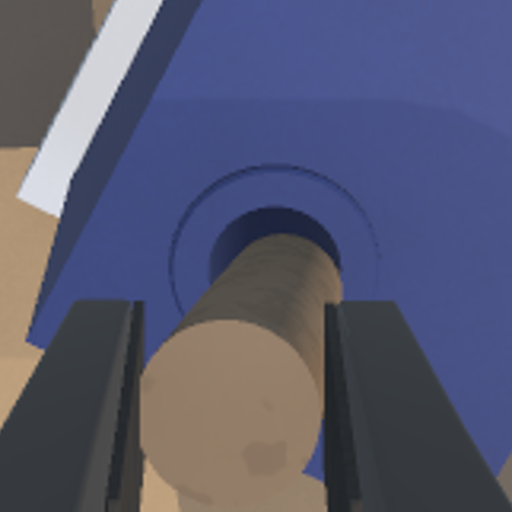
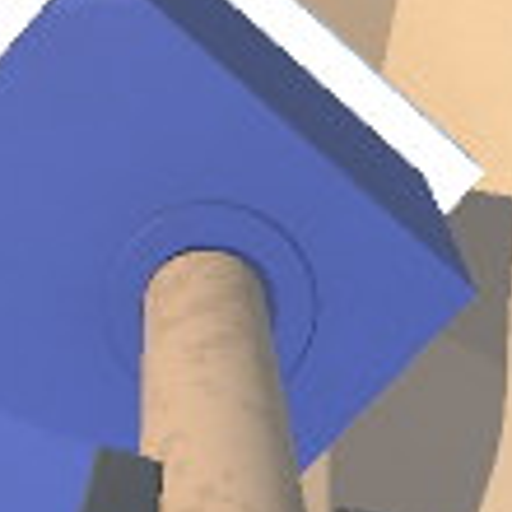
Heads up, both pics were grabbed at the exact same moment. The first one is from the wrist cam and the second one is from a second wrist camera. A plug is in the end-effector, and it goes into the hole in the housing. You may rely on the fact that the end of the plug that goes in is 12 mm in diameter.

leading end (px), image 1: (283, 292)
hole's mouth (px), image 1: (274, 270)
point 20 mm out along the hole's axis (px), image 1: (279, 357)
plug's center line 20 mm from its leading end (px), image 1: (262, 337)
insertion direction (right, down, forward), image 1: [-0.02, -0.22, 0.97]
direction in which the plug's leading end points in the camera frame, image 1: [0.09, -0.03, 1.00]
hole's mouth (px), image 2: (210, 309)
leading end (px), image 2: (204, 303)
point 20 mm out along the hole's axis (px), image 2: (207, 380)
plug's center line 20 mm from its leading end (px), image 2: (214, 423)
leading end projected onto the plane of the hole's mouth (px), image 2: (205, 295)
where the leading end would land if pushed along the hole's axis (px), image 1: (283, 281)

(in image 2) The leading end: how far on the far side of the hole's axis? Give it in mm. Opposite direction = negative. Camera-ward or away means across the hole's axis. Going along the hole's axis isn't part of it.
-1.3

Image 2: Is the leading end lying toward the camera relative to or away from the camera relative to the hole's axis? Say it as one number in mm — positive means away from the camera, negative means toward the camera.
-1.3

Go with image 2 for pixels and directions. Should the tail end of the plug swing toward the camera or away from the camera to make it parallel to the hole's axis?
toward

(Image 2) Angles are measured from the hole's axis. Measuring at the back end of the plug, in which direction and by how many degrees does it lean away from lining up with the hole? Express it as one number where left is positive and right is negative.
-4°
